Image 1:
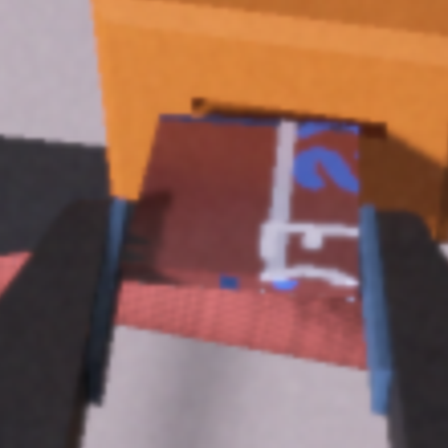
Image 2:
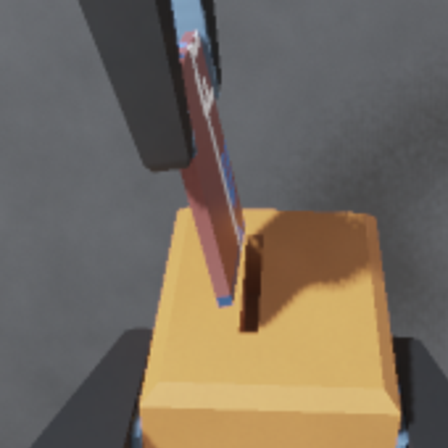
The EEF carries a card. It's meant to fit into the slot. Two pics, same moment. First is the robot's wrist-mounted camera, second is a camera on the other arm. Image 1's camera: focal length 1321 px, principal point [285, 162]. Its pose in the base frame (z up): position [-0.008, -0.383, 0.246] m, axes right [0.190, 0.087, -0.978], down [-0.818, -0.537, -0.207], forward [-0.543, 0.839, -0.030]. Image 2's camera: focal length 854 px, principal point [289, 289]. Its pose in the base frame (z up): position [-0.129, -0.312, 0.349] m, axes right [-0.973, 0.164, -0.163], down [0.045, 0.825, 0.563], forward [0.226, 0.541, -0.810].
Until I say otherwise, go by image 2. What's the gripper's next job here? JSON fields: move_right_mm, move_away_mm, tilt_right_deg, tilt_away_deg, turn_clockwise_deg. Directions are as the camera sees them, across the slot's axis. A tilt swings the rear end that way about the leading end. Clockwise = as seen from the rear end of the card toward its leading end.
{"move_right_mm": 2.8, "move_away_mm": 2.6, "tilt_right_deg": 13, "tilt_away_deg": -8, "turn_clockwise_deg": -1}

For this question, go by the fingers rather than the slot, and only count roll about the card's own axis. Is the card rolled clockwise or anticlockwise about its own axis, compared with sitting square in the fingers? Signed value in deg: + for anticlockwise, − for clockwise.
0
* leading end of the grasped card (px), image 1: [258, 126]
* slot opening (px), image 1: [288, 118]
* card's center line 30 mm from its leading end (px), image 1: [240, 271]
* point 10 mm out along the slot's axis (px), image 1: [273, 173]
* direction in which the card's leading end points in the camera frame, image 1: [0.05, -0.52, 0.85]
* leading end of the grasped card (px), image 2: [233, 264]
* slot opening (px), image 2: [251, 280]
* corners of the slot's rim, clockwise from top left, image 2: [246, 234], [263, 235], [258, 333], [238, 332]
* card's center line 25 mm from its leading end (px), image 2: [192, 105]
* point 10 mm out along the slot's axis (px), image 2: [252, 227]
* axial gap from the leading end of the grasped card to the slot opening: 5.0 mm
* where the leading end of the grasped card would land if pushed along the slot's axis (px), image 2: [233, 290]
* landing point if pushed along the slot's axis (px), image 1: [267, 99]

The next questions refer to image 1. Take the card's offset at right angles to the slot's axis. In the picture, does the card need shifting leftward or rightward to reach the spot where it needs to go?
It needs shifting rightward.
